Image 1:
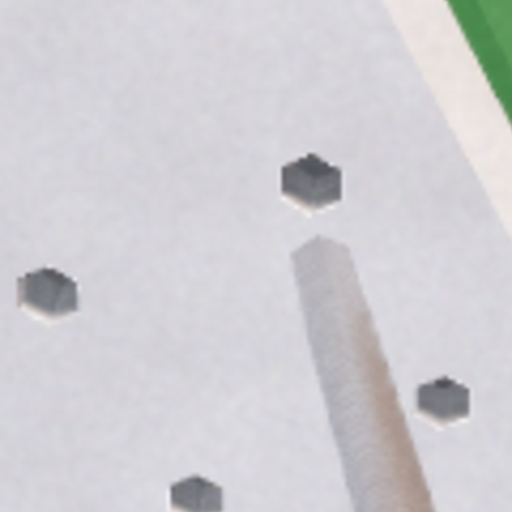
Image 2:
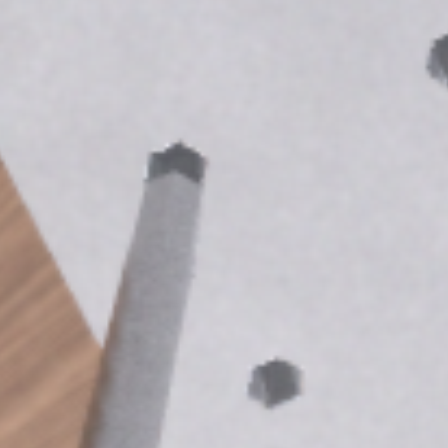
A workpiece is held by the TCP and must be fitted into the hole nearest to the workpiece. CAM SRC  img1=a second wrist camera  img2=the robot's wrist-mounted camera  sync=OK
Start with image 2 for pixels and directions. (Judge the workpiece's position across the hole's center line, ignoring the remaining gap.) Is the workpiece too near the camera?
Yes
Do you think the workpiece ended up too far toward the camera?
Yes
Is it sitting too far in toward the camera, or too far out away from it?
Too far in toward the camera
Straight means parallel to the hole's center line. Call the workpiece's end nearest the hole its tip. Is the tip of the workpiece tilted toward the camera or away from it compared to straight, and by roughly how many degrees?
Away from the camera, 3°
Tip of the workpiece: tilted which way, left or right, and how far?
12° to the right
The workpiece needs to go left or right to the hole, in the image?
Right
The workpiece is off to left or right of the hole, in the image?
Left
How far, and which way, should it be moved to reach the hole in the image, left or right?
1 mm right
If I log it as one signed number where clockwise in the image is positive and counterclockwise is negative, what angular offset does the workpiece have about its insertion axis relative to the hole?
-7°
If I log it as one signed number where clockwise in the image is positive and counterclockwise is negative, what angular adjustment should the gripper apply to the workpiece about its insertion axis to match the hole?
7°
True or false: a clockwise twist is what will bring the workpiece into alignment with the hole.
True
